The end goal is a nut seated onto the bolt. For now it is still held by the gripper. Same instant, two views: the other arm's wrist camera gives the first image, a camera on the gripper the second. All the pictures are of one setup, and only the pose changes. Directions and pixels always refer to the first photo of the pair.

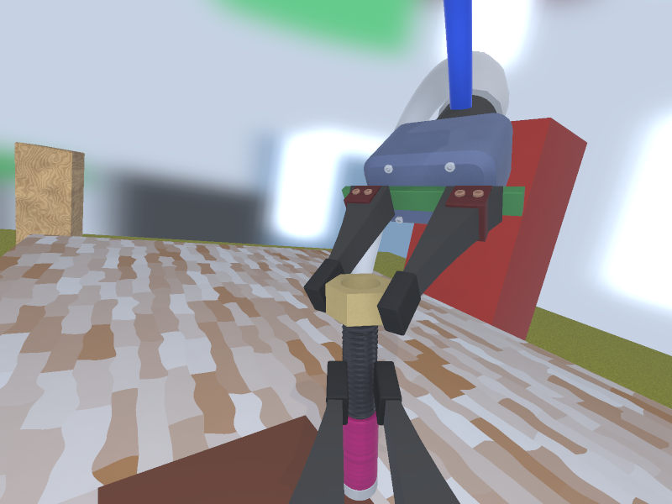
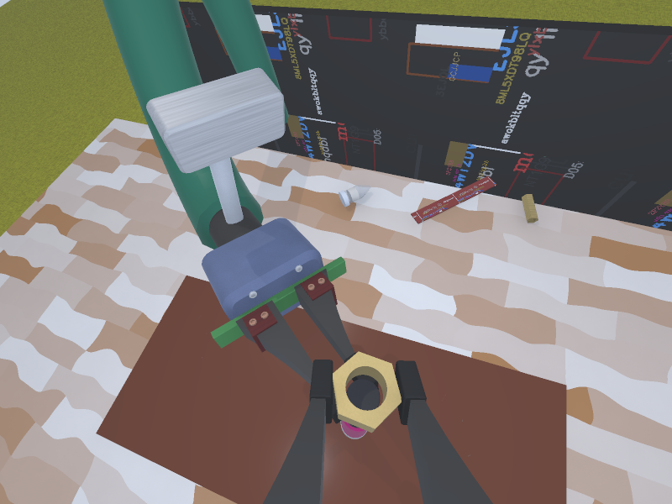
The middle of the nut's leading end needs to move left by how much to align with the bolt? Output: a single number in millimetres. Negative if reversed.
0

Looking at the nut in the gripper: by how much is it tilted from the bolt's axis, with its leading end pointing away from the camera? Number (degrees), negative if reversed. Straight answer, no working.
0

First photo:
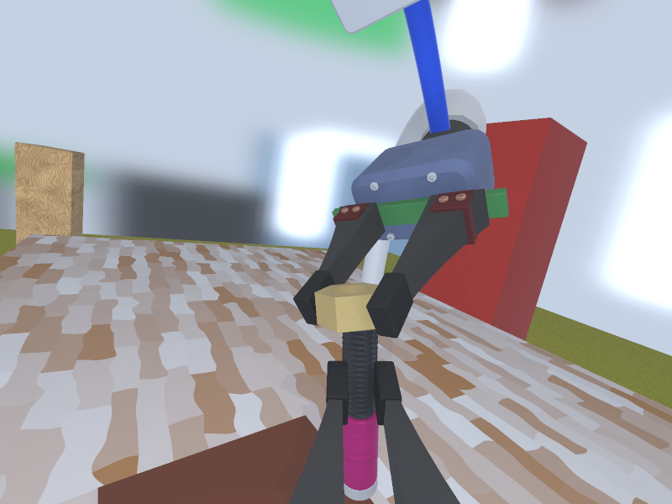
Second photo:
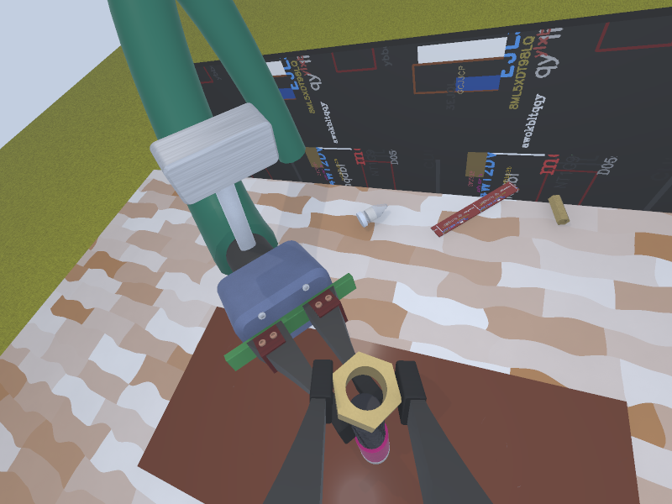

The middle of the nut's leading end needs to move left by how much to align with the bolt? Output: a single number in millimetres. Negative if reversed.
-3

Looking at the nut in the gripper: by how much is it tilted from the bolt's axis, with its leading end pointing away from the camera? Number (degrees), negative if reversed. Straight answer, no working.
-8

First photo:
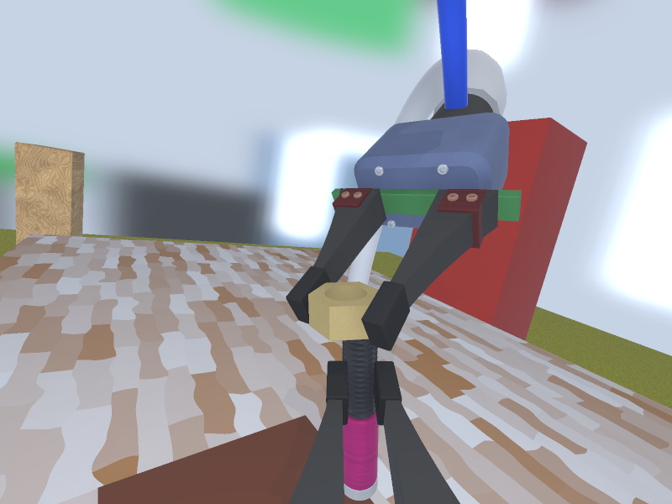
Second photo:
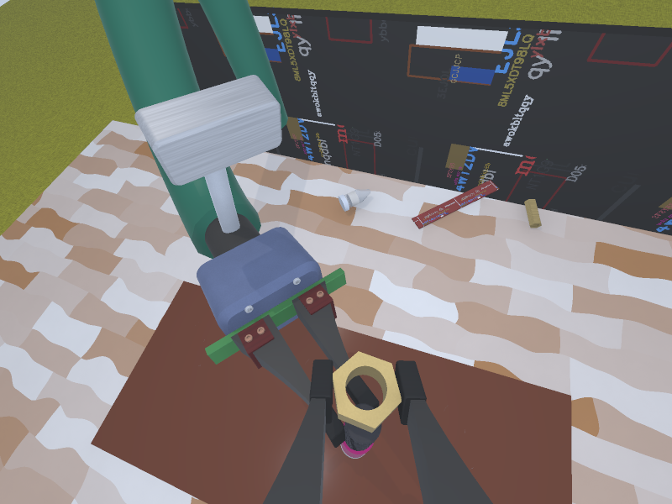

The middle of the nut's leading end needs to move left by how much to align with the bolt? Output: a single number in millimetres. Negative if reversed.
-6

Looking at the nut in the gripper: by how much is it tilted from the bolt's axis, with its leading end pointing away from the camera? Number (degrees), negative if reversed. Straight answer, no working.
0

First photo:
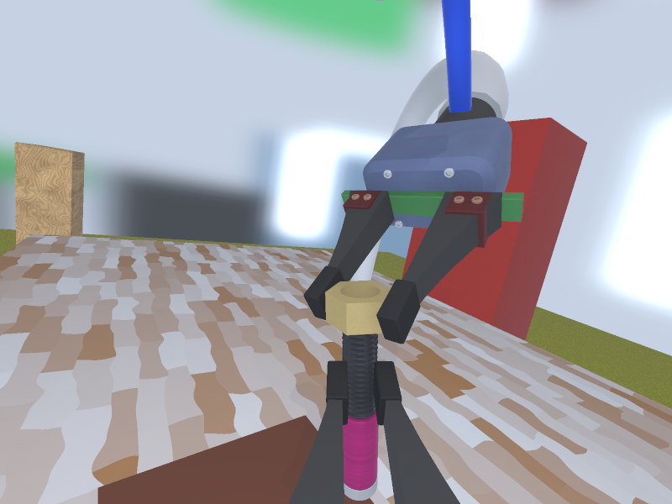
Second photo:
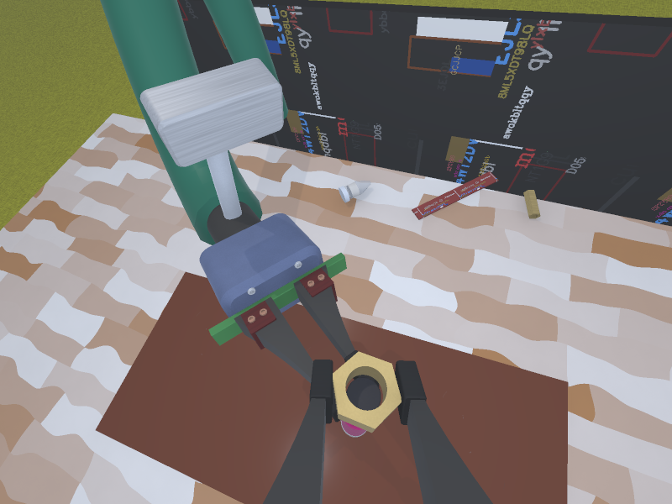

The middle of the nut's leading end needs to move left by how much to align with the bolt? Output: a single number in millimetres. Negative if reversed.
0

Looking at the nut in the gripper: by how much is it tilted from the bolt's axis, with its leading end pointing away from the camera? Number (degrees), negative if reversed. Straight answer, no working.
+1

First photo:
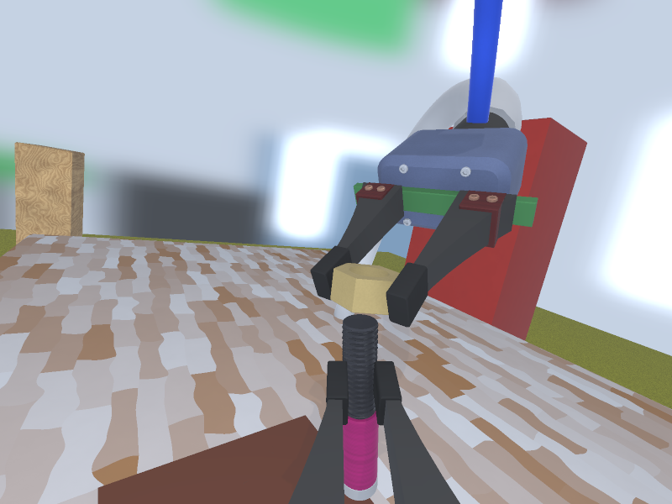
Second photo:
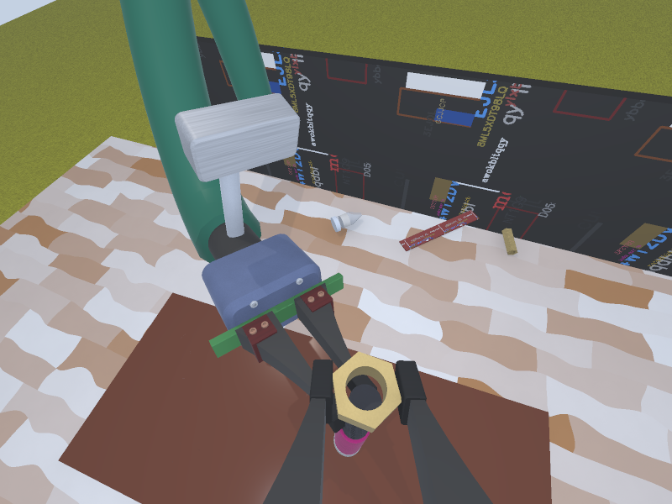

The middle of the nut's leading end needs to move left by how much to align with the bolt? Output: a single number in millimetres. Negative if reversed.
+2

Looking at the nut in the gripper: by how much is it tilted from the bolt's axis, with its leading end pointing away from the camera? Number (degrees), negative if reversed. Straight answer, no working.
-3

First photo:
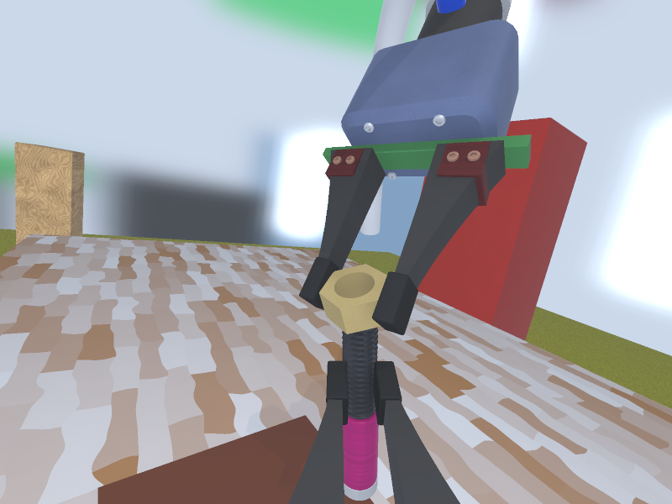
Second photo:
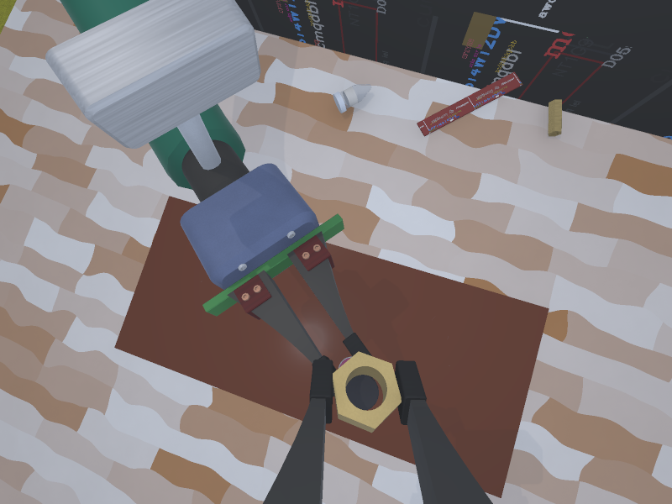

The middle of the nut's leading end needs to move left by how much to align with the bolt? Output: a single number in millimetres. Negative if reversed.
0

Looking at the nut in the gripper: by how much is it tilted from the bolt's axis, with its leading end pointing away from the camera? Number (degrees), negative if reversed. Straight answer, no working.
+19
